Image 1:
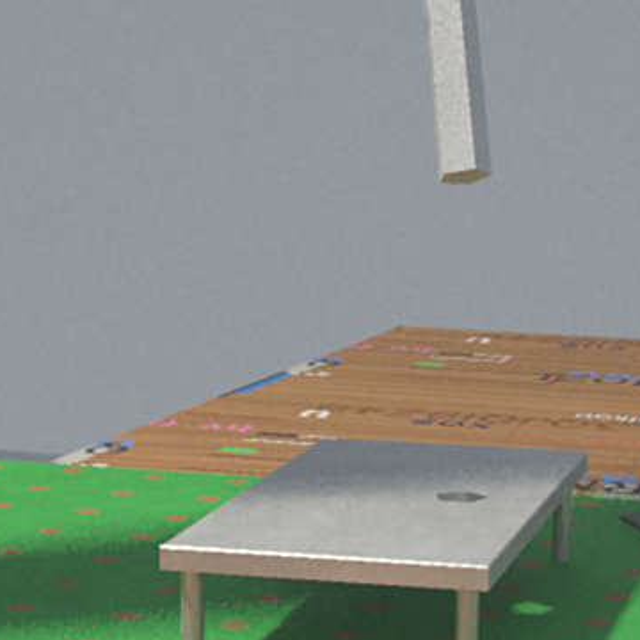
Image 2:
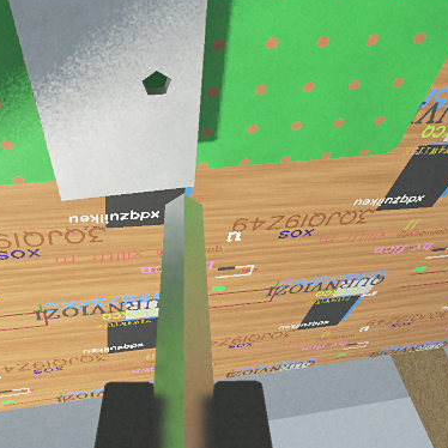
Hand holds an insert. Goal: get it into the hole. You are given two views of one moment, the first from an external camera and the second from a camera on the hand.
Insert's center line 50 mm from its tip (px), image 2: x=183, y=319
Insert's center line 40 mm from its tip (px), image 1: x=448, y=10
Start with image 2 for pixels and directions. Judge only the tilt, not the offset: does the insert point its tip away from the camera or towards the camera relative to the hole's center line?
Away
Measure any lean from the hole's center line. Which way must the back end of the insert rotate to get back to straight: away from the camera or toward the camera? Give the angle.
Away from the camera, 20.1°
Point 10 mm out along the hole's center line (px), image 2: x=160, y=98
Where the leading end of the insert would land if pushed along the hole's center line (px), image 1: x=458, y=493
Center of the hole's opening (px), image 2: x=156, y=84
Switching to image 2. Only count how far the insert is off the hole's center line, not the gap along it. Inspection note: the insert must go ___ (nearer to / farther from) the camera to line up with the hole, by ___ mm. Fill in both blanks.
Farther from, 3.8 mm
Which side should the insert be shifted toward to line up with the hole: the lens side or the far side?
the far side
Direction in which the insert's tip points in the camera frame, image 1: [0.09, 0.99, -0.07]
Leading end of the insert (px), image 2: x=183, y=210
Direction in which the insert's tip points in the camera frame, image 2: [-0.02, -0.54, 0.84]
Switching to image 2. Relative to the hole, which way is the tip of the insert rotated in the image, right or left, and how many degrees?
Right, 6.8 degrees
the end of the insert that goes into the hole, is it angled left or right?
right
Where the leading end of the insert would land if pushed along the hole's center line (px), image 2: x=153, y=77
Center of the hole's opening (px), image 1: x=460, y=497
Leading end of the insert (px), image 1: x=464, y=177
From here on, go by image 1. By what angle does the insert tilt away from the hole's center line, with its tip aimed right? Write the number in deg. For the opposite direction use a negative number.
6.2
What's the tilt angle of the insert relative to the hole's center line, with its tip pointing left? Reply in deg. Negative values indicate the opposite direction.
-6.2
